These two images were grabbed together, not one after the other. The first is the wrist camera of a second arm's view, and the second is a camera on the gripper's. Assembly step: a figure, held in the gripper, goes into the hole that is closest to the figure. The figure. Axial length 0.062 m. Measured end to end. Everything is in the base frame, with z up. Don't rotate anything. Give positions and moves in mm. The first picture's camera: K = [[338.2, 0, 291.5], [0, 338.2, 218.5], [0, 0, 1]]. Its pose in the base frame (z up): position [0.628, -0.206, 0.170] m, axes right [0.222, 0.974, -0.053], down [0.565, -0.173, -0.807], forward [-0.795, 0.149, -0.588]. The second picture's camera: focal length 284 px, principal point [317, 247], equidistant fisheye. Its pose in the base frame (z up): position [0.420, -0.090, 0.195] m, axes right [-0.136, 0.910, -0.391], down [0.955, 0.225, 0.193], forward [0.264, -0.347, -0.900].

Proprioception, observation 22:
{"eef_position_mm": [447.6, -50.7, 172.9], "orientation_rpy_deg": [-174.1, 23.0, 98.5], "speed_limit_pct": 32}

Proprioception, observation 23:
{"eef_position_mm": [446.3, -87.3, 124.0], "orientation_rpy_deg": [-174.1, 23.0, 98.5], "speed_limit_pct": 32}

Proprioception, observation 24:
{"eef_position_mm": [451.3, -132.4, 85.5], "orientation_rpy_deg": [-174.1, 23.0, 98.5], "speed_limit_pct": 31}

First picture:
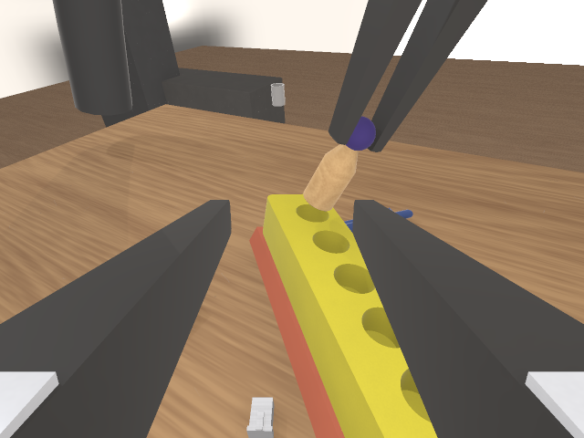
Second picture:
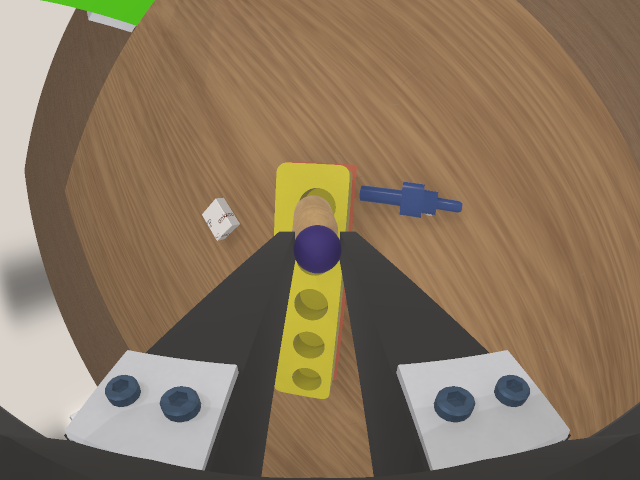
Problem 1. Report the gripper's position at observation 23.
[446.3, -87.3, 124.0]
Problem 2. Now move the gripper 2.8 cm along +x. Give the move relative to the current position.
[28.0, 0.0, 0.0]
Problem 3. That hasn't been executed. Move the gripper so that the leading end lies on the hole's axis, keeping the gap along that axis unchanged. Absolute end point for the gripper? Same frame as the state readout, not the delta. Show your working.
Now at [451.3, -132.4, 85.5]
Move by [-3.0, -0.3, 0.0]
x: 451.3 - 3.0 = 448.3
y: -132.4 - 0.3 = -132.7
z: 85.5 + 0.0 = 85.5
Final answer: [448.3, -132.7, 85.5]
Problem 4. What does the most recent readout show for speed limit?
31%
